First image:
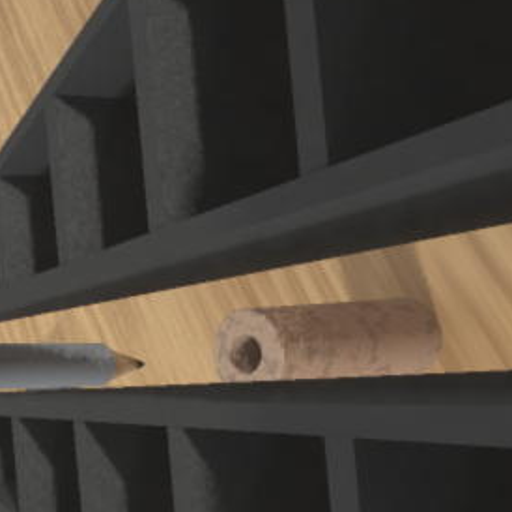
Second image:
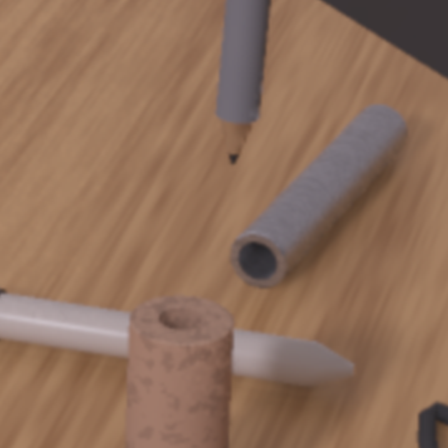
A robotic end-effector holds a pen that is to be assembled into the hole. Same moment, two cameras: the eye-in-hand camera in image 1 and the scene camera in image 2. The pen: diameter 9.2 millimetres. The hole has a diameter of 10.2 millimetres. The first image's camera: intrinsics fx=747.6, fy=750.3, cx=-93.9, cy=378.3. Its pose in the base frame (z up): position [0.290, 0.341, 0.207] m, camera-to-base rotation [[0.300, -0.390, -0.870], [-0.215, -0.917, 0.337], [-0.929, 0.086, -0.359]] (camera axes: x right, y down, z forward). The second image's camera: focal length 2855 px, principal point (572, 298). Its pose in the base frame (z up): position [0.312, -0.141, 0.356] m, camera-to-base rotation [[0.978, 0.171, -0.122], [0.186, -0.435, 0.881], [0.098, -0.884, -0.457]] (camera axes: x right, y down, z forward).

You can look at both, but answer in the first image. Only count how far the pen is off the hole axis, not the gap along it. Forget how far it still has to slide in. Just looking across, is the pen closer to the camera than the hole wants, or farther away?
closer
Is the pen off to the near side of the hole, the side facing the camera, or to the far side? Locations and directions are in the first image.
near
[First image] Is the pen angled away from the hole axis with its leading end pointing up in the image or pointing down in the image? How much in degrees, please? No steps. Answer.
Down, 4 degrees
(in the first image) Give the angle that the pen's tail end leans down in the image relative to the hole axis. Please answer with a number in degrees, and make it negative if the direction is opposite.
-4
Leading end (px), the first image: (143, 364)
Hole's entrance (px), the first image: (245, 353)
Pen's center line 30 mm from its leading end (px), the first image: (24, 366)
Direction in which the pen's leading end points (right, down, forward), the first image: [0.93, -0.02, 0.36]
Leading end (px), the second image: (232, 164)
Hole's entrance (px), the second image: (182, 318)
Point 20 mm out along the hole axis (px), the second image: (185, 237)
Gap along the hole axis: 41.3 mm
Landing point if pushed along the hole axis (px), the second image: (224, 336)
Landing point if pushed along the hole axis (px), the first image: (283, 350)
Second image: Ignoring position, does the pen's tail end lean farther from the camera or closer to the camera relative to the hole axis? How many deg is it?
Farther, 3 degrees
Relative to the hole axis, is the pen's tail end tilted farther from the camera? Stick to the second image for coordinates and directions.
Yes
